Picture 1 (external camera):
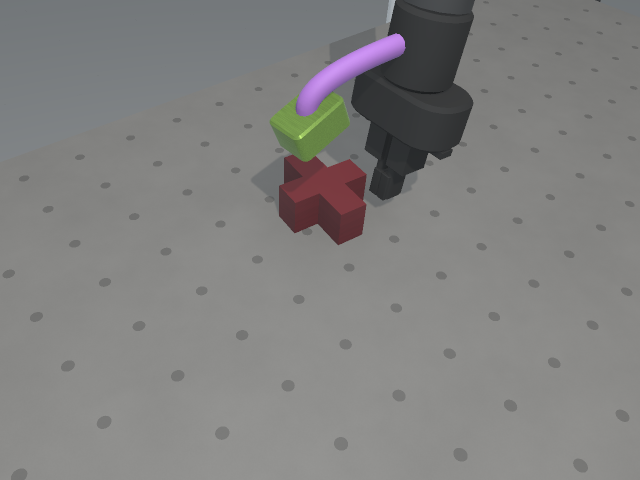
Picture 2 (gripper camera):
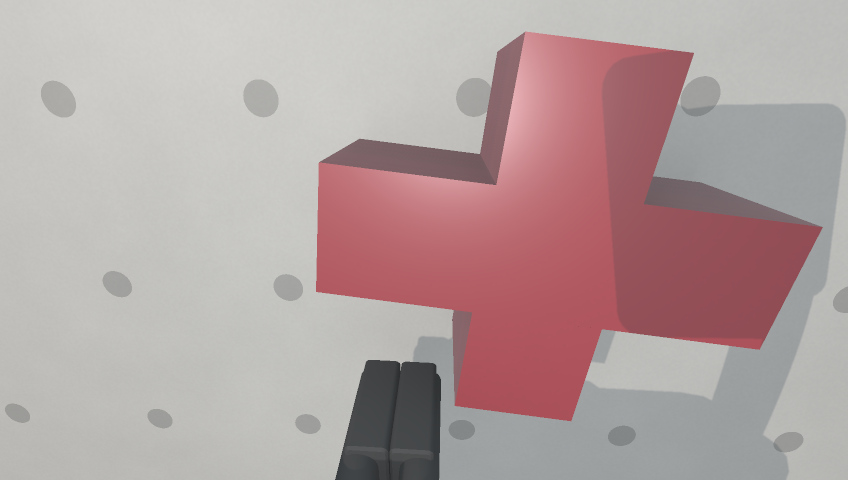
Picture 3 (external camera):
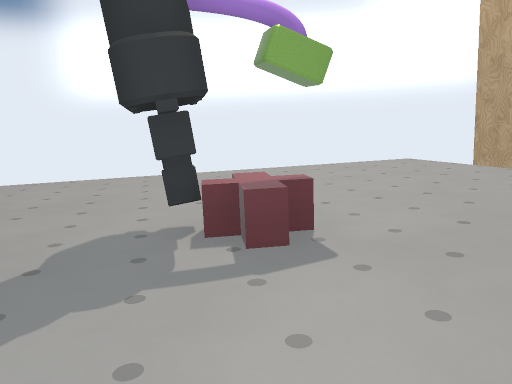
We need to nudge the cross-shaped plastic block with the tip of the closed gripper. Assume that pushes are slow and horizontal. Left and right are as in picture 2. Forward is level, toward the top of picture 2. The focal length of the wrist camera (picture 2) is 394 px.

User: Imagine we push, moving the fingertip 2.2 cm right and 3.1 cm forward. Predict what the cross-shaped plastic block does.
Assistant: It slides, and turns counterclockwise by about 10° (seen from above).
